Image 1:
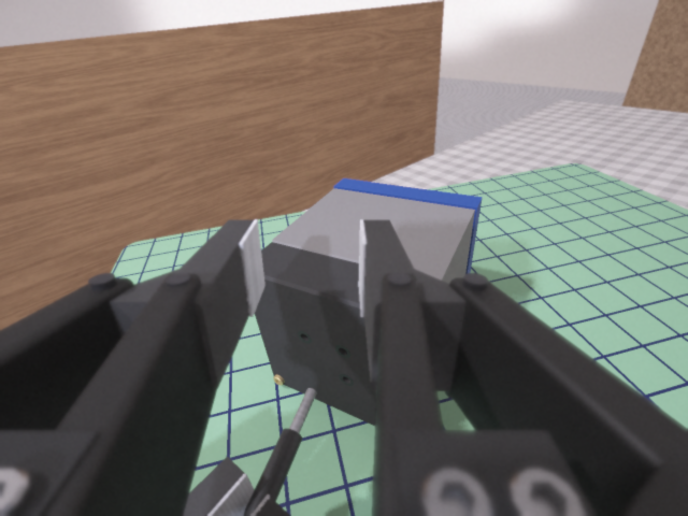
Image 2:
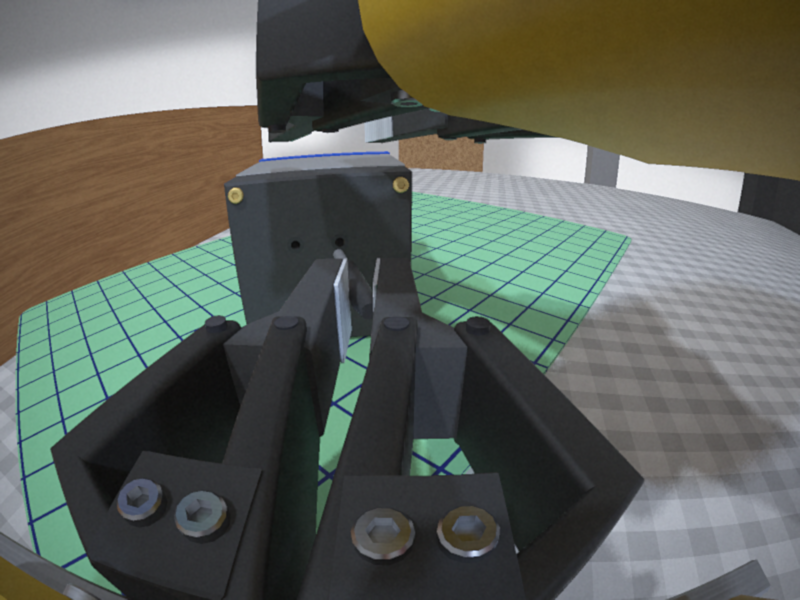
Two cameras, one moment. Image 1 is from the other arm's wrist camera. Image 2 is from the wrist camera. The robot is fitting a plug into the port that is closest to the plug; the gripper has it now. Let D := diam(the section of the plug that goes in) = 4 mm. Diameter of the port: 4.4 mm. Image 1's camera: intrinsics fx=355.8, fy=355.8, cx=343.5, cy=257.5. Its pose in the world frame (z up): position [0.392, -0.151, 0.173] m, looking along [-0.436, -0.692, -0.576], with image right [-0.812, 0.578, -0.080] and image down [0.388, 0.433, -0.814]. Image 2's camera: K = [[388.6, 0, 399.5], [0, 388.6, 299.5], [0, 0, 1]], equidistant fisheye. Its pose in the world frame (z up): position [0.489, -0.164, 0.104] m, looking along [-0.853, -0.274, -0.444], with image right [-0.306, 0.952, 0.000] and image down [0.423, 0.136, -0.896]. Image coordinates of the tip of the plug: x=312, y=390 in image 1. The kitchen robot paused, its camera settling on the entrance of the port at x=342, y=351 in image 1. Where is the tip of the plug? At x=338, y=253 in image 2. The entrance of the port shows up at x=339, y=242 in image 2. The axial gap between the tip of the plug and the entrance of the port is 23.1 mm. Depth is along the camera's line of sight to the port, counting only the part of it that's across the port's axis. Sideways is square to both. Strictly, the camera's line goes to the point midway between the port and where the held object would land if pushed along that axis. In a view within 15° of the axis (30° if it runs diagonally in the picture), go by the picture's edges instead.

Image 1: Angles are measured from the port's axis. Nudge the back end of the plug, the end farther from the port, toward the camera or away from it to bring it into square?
Away from it

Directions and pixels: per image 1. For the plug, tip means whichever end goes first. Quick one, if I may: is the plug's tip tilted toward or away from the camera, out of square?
Away

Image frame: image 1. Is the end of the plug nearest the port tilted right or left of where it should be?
left

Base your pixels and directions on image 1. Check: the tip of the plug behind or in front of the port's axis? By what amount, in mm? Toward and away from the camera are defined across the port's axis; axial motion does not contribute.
2 mm in front

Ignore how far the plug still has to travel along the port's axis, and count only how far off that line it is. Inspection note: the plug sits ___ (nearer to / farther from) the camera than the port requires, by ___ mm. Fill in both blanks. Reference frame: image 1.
Nearer to, 2 mm

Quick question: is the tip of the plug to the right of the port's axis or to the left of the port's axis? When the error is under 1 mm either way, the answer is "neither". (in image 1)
left
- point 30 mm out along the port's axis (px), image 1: x=305, y=409
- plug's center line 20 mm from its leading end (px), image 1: x=290, y=440
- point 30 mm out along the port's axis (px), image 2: x=340, y=266
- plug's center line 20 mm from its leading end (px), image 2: x=348, y=272
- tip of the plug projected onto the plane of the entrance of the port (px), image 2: x=338, y=236
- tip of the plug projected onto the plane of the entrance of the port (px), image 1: x=341, y=347
